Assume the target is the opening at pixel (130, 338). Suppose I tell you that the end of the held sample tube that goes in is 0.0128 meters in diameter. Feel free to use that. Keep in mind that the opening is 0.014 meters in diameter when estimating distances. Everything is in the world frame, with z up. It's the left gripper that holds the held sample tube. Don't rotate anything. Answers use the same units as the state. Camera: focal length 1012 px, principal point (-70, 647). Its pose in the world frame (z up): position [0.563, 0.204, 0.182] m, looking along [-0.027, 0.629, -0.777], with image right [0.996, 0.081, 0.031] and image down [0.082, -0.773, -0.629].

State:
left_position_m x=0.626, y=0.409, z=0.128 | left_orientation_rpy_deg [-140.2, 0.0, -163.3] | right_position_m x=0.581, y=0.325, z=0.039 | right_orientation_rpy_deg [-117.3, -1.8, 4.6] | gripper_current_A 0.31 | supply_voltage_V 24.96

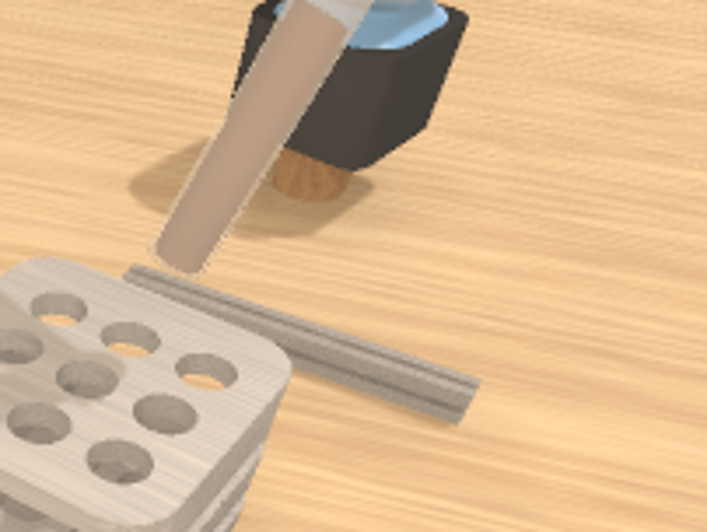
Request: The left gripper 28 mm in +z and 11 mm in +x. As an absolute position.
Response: x=0.637, y=0.409, z=0.156
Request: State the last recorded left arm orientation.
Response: [-140.2, 0.0, -163.3]
